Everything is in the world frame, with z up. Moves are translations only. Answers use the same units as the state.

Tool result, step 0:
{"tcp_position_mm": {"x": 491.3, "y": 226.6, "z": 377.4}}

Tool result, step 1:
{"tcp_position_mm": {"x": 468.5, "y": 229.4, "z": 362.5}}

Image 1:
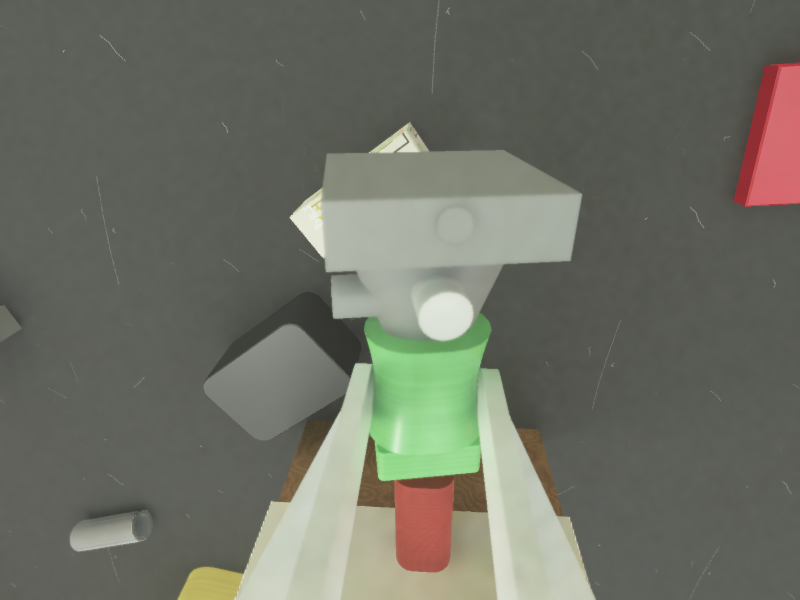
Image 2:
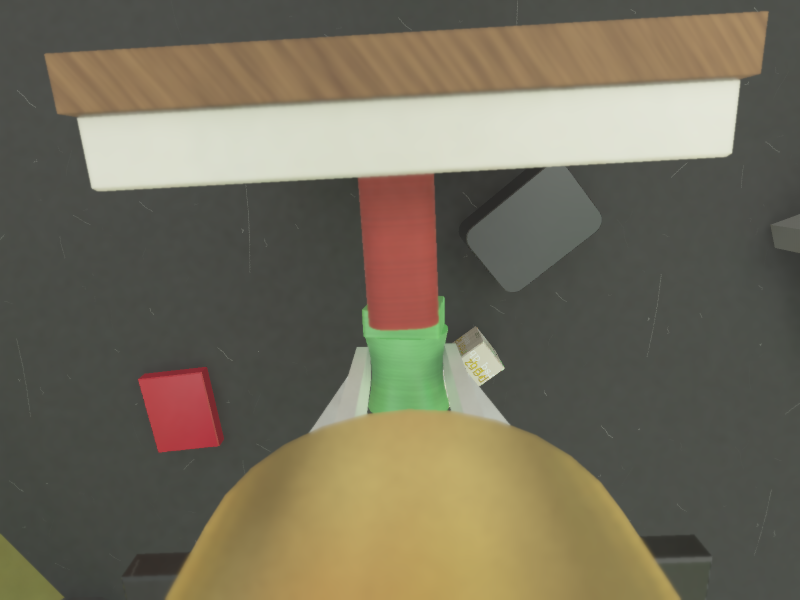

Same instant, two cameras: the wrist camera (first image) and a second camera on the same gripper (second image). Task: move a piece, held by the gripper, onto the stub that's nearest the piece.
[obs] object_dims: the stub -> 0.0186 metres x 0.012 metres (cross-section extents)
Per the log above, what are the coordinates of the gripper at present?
{"x": 468.5, "y": 229.4, "z": 362.5}
